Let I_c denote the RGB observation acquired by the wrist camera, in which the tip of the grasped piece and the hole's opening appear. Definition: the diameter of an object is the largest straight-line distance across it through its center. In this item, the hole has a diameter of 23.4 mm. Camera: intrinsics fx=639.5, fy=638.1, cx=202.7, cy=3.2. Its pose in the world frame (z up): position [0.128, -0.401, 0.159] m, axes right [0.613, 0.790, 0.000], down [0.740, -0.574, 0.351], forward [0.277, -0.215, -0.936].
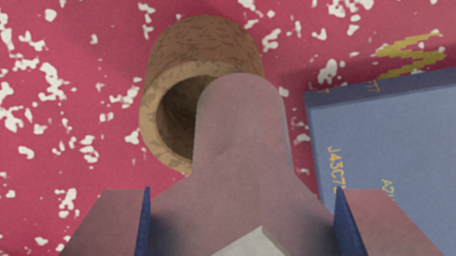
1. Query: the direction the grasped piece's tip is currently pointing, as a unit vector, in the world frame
[-0.02, 0.06, -1.00]
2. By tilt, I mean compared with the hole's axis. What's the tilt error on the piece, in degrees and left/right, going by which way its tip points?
2° right
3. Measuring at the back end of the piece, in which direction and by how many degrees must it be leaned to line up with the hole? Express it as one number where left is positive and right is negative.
-2°
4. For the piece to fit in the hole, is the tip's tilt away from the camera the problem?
No
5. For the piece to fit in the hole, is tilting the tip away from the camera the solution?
Yes
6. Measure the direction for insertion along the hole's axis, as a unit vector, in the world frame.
[0.00, 0.00, -1.00]
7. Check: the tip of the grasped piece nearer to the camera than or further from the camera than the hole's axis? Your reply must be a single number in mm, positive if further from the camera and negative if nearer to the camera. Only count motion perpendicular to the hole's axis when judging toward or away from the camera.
-5.7
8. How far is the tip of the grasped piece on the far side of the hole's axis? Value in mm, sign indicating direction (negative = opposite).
-5.7
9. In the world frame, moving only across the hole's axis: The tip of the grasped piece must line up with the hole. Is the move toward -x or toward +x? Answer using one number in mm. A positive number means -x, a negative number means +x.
-0.1
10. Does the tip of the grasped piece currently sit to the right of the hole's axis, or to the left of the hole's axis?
right
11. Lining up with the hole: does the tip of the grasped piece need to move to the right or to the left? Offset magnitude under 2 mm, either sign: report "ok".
left
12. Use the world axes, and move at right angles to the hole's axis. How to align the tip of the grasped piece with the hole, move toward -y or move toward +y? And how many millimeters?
10.0 mm -y
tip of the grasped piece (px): (240, 110)
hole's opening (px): (205, 121)
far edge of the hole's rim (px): (207, 163)
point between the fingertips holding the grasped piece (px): (242, 219)
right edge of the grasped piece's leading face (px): (284, 109)
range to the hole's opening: 15.3 cm
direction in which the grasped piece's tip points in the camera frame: [0.04, -0.41, 0.91]
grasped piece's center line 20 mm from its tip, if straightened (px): (246, 163)
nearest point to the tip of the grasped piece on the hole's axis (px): (205, 134)
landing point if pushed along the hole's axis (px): (239, 97)
